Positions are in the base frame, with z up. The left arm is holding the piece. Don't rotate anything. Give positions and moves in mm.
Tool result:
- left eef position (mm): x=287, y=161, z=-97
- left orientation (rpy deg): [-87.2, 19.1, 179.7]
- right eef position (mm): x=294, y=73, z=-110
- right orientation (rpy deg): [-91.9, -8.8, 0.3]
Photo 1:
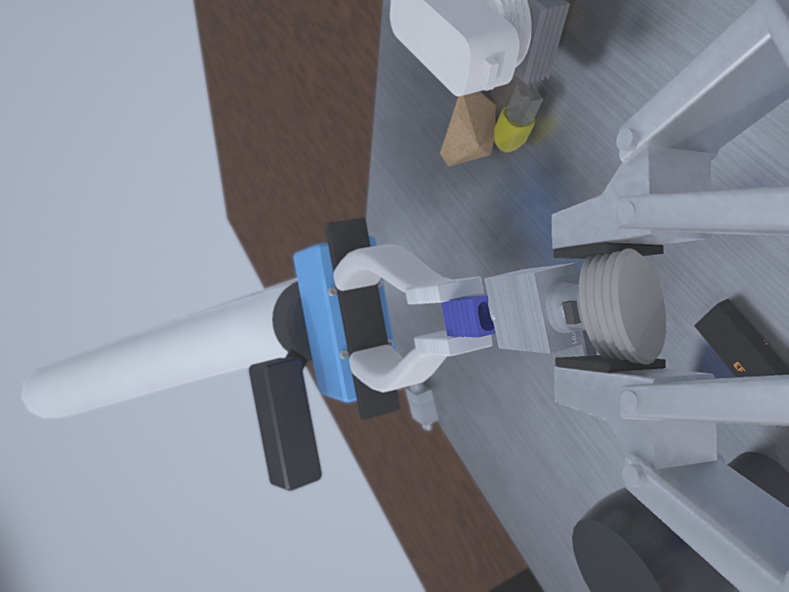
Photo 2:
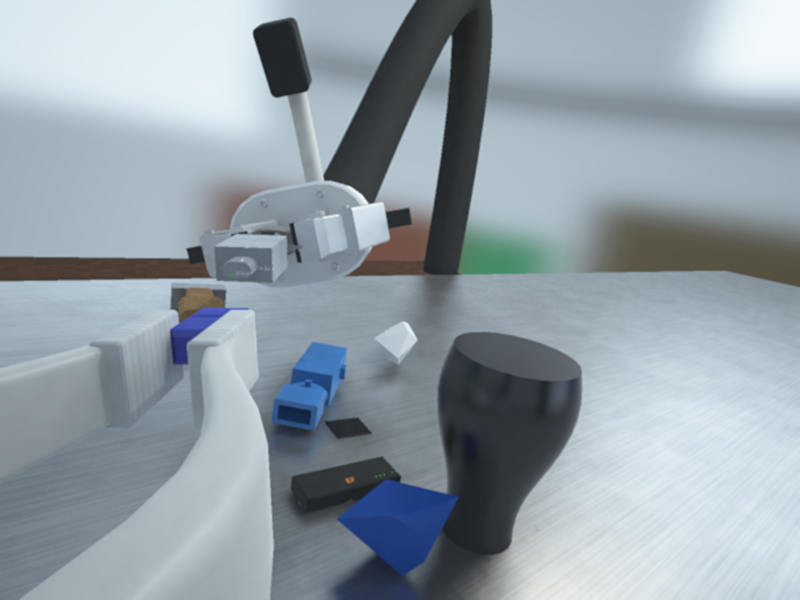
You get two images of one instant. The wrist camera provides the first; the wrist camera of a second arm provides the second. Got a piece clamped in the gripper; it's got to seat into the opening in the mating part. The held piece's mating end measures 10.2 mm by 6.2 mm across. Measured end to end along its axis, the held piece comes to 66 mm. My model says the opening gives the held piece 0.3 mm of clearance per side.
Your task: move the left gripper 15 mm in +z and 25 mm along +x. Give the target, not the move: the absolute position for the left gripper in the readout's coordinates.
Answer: x=312, y=161, z=-82
